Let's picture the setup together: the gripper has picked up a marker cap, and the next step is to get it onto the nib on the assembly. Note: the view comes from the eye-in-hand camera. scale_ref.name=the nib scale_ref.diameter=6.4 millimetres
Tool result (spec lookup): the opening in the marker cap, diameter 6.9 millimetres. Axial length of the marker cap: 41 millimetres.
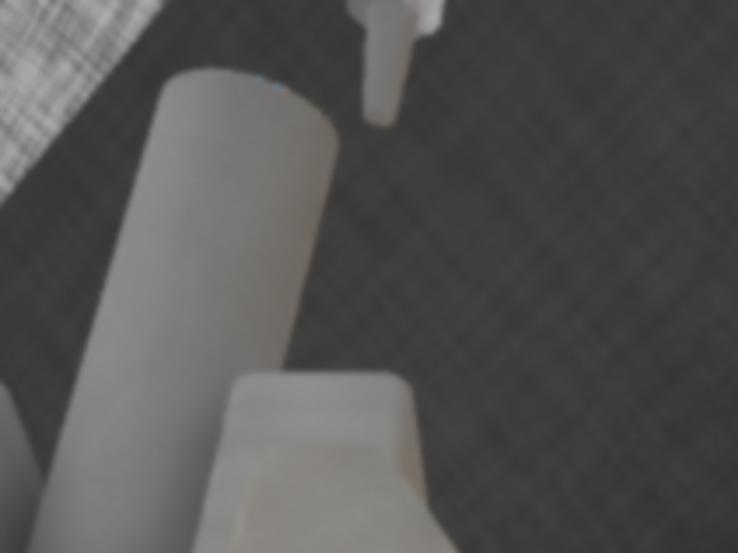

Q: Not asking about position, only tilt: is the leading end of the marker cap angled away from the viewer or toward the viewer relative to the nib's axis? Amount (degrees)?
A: away, 3 degrees

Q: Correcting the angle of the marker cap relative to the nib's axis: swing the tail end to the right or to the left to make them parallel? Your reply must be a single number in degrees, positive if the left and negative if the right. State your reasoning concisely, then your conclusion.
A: Leading end at [252, 118]
20 mm back along its center line: [169, 418]
If it were straight, that would be at [202, 430]
The difference has a component of 33.4 px to the left
At about 17.75 px/mm, that's 33.4 / 17.75 = 1.9 mm
Its tail end leans asin(1.9 / 20) = 5° that way, so its leading end points to the right
So: -5

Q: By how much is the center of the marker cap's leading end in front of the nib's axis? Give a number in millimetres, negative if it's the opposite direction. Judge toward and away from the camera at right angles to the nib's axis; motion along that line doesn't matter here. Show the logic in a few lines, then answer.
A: Leading end at [252, 118], nib at [378, 118]
Gap along the axis ≈ 0.7 mm
Pushed straight on, it lands at [254, 107]
Its miss has a component of 14.7 px away from the viewer
Scale that way ≈ 7.11 px/mm
Offset = 14.7 / 7.11 = 2.1 mm
So: -2.1

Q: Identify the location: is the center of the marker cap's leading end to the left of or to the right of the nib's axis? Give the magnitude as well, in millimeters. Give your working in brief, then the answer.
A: Leading end at [252, 118], nib at [378, 118]
Gap along the axis ≈ 0.7 mm
Pushed straight on, it lands at [254, 107]
Its miss has a component of 125.0 px to the left
Scale that way ≈ 16.72 px/mm
Offset = 125.0 / 16.72 = 7.5 mm
So: left, 7.5 mm
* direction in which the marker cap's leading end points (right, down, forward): [0.18, -0.95, 0.27]
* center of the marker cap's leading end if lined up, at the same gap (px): [377, 128]
